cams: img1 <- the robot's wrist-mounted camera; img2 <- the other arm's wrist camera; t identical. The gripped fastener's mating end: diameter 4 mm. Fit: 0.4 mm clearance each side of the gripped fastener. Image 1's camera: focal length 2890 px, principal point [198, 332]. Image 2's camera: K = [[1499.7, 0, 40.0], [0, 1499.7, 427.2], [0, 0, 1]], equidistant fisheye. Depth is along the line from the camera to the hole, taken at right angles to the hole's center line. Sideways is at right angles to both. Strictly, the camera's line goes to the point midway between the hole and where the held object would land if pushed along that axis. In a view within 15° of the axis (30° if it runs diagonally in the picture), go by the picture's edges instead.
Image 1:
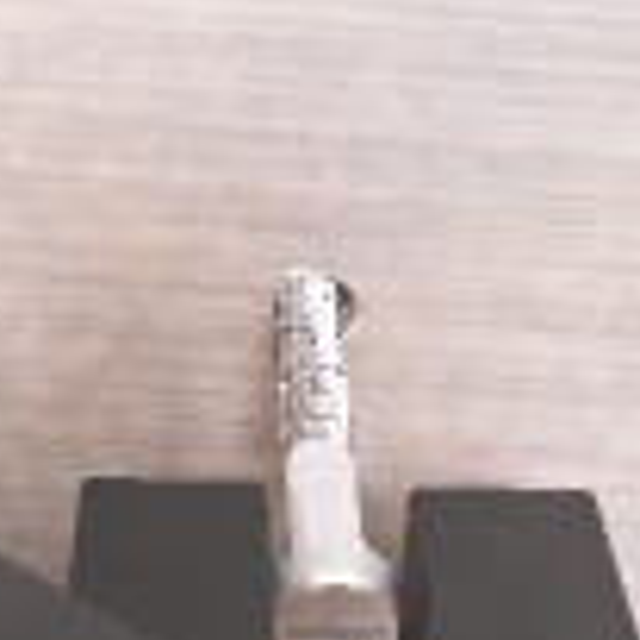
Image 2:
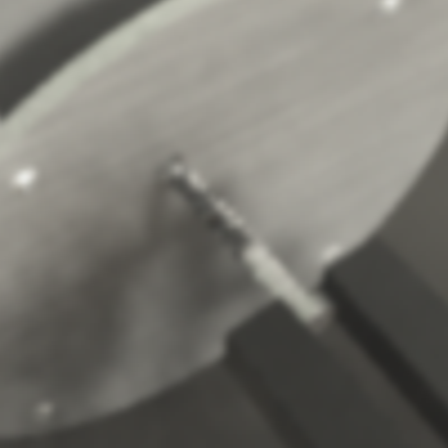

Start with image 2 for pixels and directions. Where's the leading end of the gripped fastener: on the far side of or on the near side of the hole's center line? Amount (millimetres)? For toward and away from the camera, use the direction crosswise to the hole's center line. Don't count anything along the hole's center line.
near side, 3.8 mm

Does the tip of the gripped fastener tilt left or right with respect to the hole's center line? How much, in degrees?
left, 4.4°
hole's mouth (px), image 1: [318, 312]
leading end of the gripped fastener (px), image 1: [305, 296]
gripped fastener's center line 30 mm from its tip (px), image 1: [332, 613]
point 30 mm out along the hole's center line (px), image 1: [301, 618]
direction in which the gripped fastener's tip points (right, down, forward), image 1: [-0.02, -0.57, 0.82]
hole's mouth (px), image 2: [169, 167]
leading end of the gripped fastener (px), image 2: [178, 174]
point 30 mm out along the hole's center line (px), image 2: [281, 314]
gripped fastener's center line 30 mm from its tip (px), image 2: [308, 316]
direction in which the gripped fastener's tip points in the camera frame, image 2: [-0.57, -0.73, 0.36]
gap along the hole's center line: 3.8 mm
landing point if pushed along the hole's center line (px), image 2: [164, 156]
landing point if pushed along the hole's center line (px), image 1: [307, 262]

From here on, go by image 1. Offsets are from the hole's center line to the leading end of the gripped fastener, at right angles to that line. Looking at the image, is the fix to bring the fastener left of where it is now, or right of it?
The fix is to bring it right.
